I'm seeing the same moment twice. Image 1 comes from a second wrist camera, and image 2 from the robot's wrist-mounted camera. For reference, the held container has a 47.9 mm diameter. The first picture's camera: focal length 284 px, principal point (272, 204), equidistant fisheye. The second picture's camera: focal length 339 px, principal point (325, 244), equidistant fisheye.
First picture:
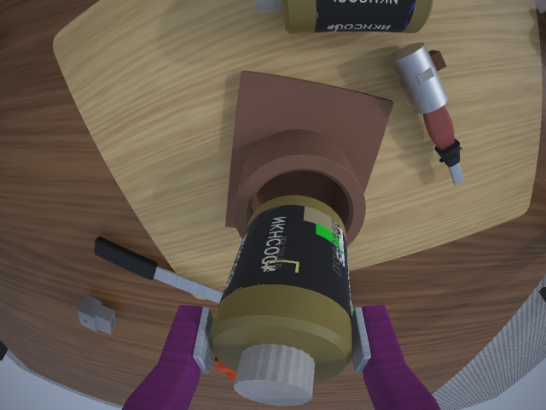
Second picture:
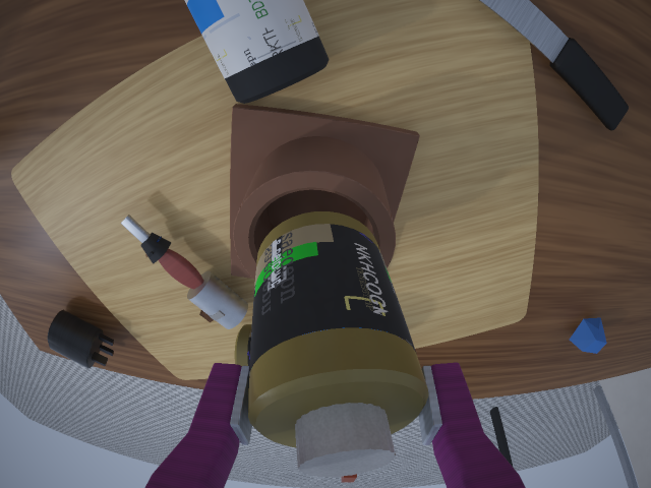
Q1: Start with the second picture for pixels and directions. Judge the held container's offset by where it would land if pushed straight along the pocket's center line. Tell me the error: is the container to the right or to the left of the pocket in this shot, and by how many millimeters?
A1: To the right, 2.4 millimeters
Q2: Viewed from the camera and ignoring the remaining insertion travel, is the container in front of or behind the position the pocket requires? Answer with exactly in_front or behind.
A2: in_front
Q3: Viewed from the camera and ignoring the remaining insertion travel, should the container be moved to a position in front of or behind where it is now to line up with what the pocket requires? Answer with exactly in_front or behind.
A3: behind
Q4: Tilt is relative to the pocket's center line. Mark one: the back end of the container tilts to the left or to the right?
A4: right
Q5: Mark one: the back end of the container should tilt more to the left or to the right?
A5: left
